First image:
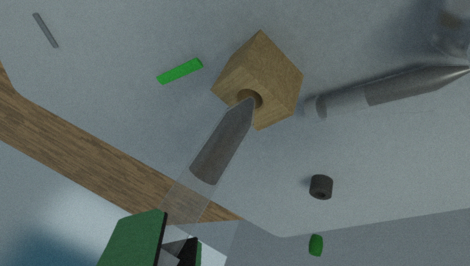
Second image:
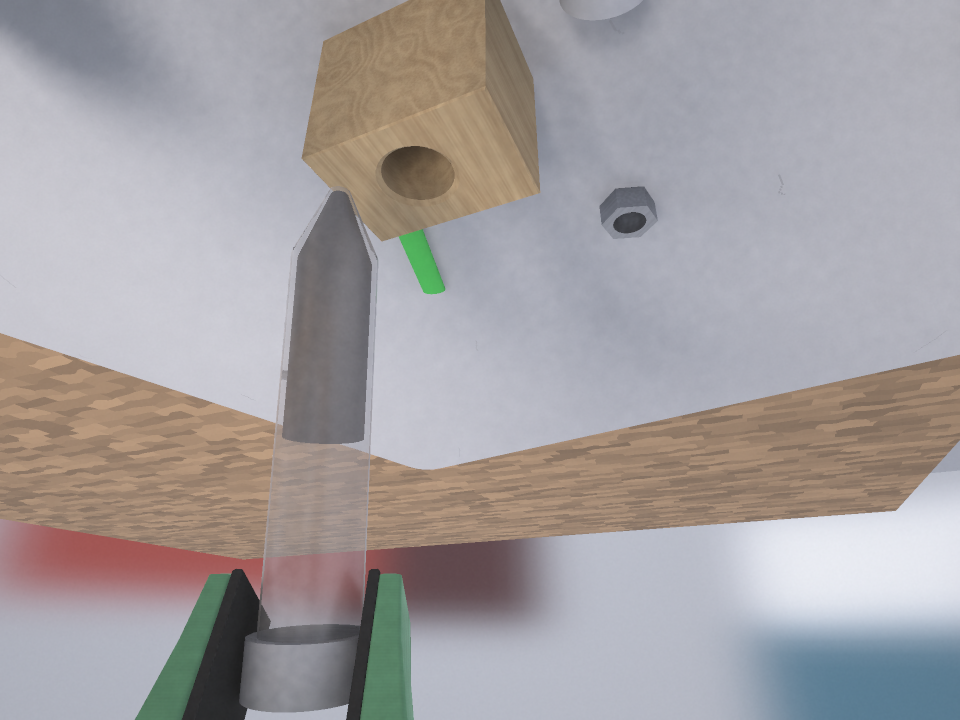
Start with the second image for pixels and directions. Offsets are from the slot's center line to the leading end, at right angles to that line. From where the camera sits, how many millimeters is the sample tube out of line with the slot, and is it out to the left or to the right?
15.7 mm, to the left
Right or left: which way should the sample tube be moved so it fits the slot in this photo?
right
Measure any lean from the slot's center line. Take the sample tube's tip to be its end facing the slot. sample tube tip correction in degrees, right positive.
2.8
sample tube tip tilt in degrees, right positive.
-2.8
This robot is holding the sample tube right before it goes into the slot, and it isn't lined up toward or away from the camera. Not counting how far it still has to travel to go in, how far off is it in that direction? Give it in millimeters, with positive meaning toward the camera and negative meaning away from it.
+9.5 mm
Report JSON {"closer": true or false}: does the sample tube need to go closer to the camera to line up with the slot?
{"closer": false}
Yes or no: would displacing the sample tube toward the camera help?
No
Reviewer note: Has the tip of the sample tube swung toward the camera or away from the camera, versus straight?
The tip has swung 9.5° toward the camera.
